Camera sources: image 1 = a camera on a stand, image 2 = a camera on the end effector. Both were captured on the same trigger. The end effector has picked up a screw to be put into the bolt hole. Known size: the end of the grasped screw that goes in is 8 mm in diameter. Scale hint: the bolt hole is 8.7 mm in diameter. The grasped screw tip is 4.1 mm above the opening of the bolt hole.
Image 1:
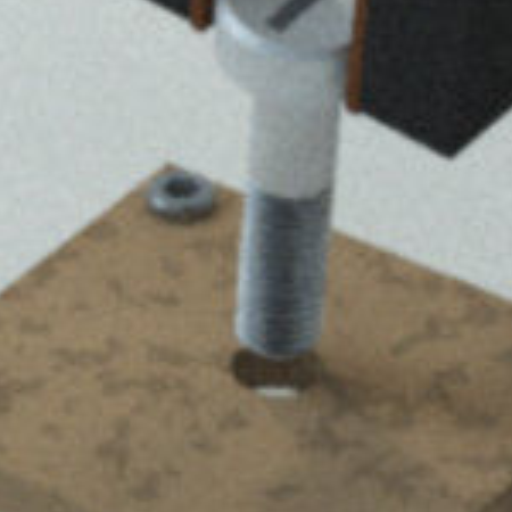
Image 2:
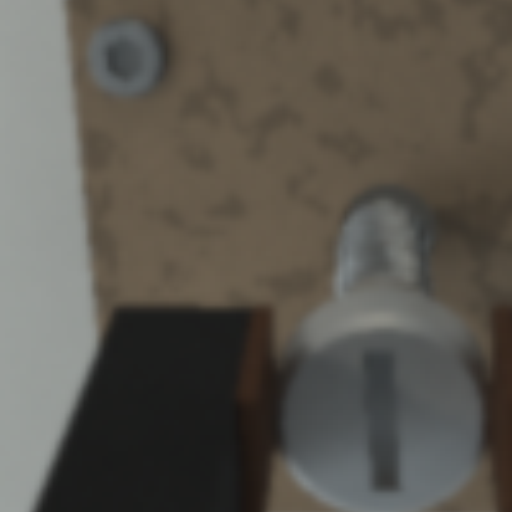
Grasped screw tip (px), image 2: (383, 244)
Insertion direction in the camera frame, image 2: [0.12, -0.34, 0.93]

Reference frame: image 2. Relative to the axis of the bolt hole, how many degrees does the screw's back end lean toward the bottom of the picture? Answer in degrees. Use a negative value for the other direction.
+4
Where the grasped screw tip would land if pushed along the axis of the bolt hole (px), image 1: (277, 367)
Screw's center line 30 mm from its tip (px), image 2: (382, 372)
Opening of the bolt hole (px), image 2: (388, 232)
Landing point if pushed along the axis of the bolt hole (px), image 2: (388, 233)
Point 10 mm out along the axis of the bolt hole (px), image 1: (280, 277)
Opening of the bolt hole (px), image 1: (277, 366)
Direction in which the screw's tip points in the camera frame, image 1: [0.02, 0.77, 0.63]
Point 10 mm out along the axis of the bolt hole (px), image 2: (376, 259)
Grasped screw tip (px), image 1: (278, 331)

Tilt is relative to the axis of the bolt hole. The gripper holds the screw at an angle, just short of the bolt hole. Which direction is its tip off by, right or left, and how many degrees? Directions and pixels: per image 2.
Left, 6 degrees
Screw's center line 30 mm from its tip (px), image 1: (299, 79)

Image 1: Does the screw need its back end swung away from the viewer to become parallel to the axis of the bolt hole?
Yes
